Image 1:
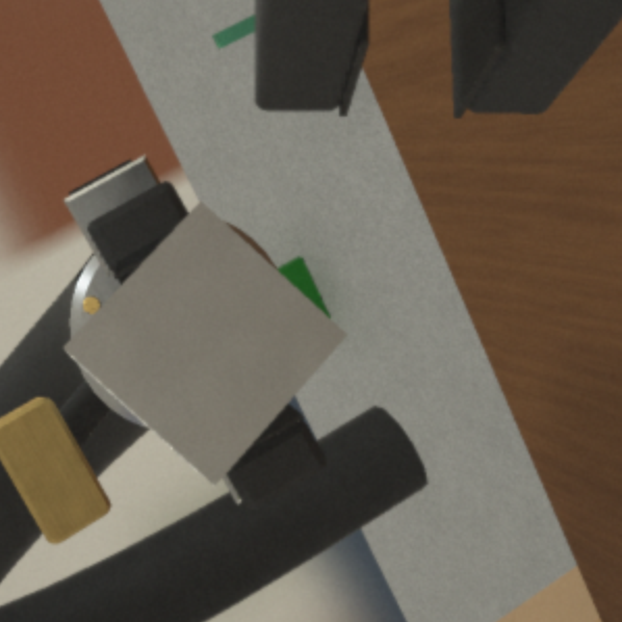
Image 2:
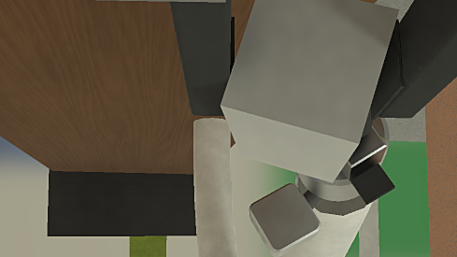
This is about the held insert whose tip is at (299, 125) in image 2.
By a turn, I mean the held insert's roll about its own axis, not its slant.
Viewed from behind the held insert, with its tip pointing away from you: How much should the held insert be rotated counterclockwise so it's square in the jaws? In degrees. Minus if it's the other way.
17.5
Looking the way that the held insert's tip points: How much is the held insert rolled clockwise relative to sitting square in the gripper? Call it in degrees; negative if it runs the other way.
17.5
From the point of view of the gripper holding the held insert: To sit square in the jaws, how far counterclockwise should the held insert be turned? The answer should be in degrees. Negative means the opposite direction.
17.5
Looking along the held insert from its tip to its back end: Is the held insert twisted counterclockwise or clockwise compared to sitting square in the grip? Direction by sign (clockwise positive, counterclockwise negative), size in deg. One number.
-17.5
